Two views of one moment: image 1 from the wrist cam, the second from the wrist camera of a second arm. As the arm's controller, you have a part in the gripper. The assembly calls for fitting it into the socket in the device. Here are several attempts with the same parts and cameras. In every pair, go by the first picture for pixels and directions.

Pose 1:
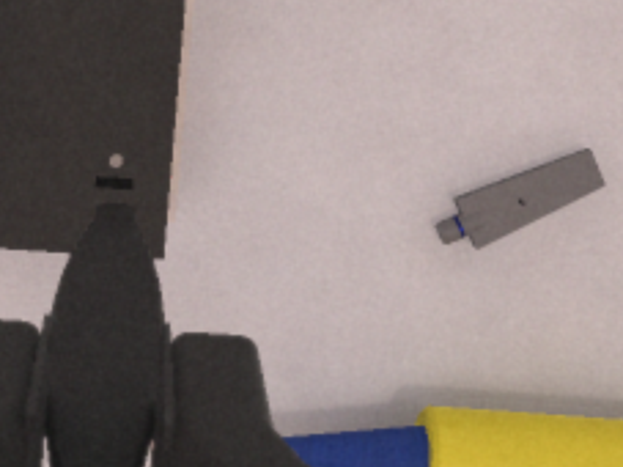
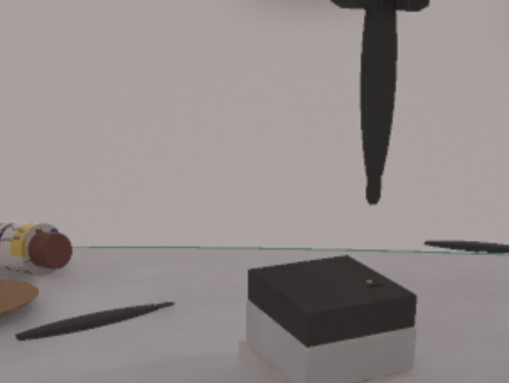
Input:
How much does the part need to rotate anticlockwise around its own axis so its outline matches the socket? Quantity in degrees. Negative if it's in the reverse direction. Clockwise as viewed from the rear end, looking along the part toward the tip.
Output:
0
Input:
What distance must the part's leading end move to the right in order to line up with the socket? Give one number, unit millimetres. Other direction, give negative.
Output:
-1
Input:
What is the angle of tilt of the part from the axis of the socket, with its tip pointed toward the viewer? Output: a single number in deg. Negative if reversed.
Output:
0
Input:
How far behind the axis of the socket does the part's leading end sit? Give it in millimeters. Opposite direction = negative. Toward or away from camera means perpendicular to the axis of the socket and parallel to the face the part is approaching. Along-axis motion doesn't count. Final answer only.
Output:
-5
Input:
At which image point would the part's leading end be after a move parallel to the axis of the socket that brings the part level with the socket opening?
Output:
(119, 153)

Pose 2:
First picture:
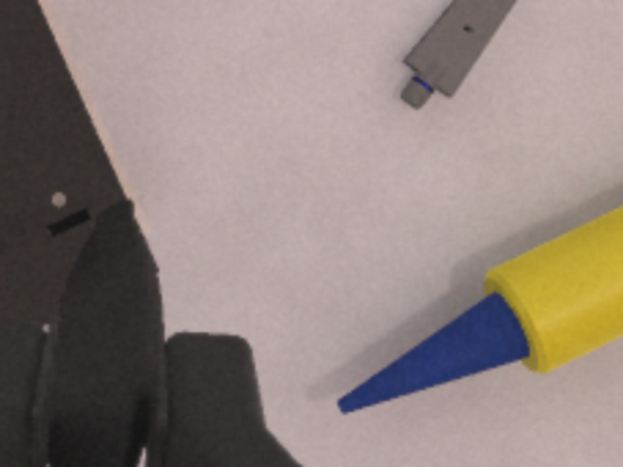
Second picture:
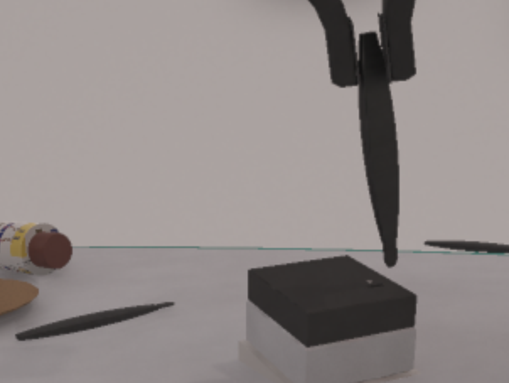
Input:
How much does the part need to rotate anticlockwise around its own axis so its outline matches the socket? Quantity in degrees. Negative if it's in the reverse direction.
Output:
-4
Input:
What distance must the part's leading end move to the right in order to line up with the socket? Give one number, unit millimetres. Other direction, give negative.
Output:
-6
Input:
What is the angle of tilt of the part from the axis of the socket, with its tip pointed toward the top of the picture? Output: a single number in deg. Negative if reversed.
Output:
4
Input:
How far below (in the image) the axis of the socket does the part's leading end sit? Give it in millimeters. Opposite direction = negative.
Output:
-4
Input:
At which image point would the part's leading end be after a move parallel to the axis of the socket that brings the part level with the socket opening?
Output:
(110, 196)

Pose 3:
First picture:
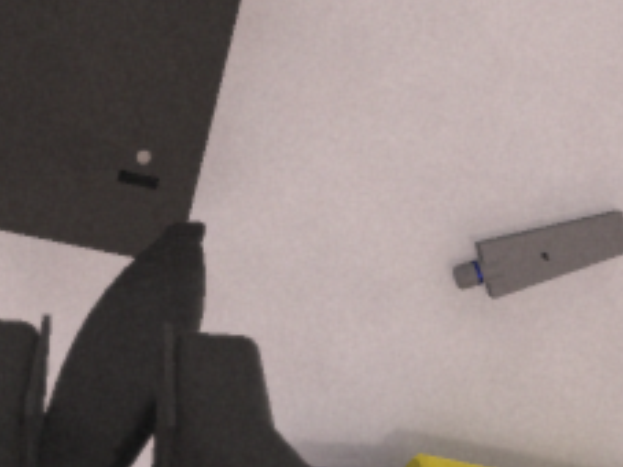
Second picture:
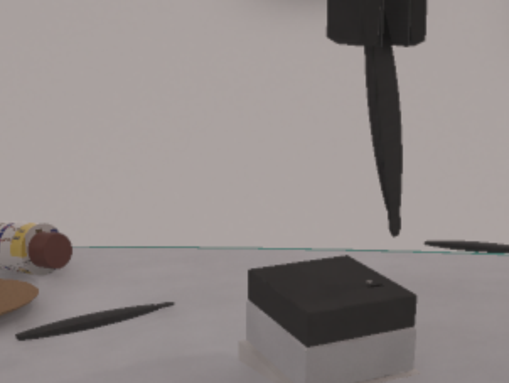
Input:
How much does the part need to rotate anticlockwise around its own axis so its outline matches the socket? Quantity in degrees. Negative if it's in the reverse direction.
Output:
-18
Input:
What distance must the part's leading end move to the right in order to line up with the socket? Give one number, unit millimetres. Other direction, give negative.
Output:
-7
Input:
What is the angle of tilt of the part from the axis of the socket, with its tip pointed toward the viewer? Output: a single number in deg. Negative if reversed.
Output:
-3
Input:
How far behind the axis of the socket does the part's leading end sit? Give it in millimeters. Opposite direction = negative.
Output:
2
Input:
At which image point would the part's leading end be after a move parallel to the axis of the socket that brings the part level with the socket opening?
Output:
(185, 188)

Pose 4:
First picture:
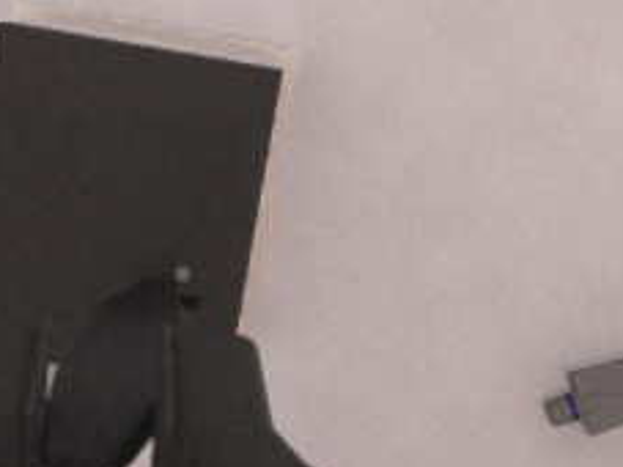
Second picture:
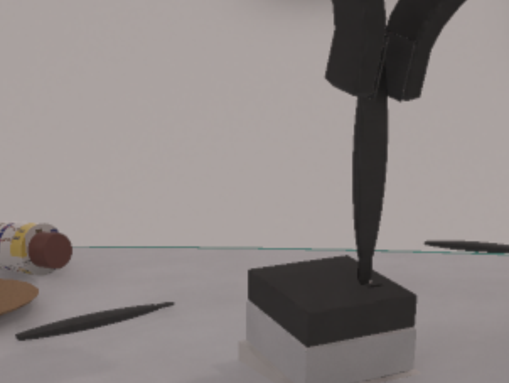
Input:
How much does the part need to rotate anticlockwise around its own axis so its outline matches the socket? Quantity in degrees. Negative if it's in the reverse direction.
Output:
-6
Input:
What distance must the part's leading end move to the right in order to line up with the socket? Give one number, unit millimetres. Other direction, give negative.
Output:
3
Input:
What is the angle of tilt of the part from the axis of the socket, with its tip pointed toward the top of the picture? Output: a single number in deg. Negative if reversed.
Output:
0
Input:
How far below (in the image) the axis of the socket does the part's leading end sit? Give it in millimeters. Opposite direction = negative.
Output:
-3
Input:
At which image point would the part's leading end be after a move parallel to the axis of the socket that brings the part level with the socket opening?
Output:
(160, 279)

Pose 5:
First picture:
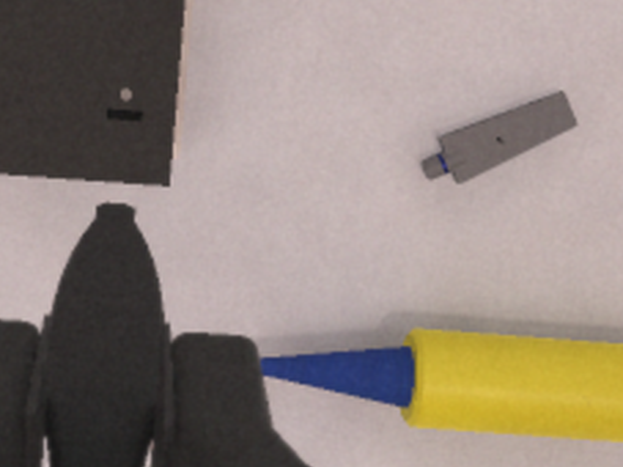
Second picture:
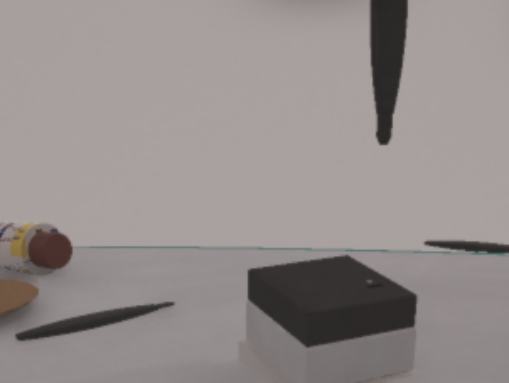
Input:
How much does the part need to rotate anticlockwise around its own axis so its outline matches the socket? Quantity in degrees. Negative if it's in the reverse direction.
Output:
0
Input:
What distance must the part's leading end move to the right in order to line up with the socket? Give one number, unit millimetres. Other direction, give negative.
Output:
0
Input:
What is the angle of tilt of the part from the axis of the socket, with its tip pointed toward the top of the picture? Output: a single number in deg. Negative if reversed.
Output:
0
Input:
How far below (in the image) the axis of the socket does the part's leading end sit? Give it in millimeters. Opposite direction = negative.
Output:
1
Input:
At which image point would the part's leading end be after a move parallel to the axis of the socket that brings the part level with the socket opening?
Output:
(122, 121)
